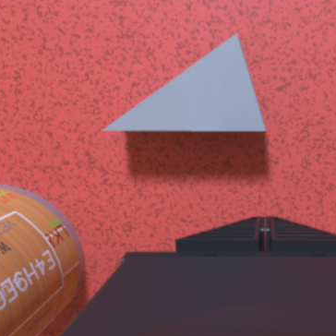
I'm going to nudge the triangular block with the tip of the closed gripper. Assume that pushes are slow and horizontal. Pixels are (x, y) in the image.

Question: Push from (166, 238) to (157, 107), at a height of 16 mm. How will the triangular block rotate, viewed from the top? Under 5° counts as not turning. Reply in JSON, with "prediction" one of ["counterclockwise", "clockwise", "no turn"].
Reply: {"prediction": "clockwise"}
